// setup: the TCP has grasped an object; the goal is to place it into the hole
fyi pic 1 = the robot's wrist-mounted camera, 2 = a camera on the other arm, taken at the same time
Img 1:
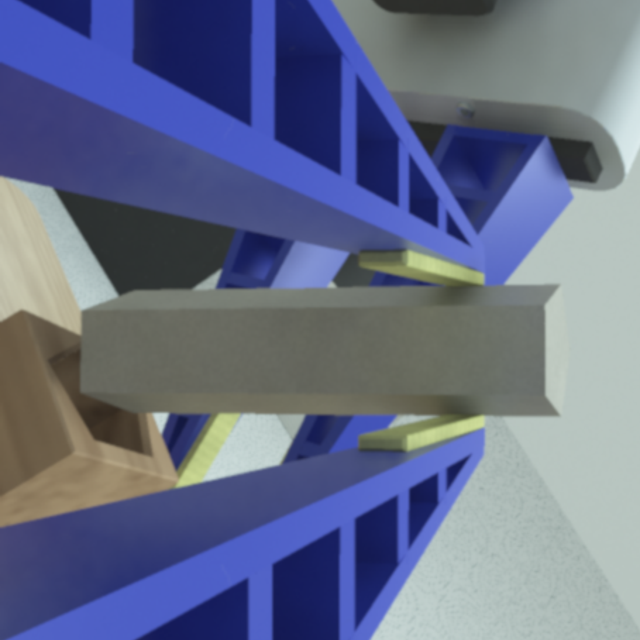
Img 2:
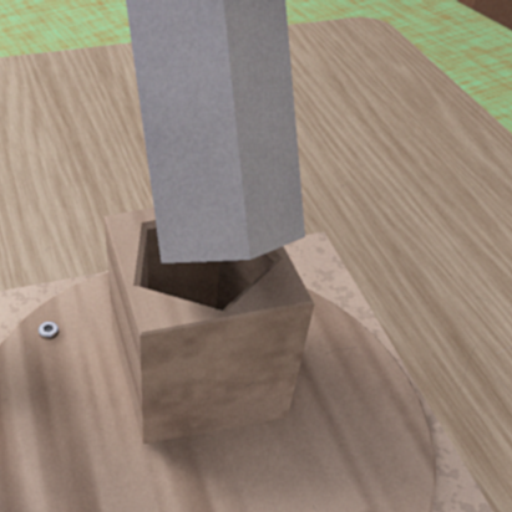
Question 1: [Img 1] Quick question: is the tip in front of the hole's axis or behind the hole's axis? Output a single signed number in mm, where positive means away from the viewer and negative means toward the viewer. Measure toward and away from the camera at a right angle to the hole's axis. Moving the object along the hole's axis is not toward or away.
1.2
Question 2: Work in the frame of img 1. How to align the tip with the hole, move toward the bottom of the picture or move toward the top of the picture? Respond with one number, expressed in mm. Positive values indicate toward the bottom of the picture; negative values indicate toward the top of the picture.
5.7
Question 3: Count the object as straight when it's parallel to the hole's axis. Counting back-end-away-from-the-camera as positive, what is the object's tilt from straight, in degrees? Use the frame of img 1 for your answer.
-21 degrees
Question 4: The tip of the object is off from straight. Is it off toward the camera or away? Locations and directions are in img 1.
away
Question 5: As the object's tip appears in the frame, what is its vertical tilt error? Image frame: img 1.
Tip tilted up
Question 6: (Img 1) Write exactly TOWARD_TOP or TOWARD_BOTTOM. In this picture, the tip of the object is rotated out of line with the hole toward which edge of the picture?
TOWARD_TOP
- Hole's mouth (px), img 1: (106, 399)
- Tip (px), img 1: (120, 351)
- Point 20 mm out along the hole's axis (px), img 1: (204, 339)
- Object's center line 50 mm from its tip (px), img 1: (387, 350)
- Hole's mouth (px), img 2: (201, 255)
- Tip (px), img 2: (226, 246)
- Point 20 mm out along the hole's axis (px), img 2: (207, 159)
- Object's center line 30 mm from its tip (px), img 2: (204, 48)
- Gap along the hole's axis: 6.6 mm
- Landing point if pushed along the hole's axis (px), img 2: (223, 275)
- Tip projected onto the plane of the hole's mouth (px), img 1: (88, 370)
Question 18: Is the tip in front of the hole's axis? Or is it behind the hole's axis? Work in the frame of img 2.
In front
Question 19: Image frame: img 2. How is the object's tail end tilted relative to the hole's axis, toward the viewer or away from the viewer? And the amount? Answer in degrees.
Away, 32 deg
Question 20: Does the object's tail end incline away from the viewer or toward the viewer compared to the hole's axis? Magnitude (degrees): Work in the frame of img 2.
Away, 32 deg
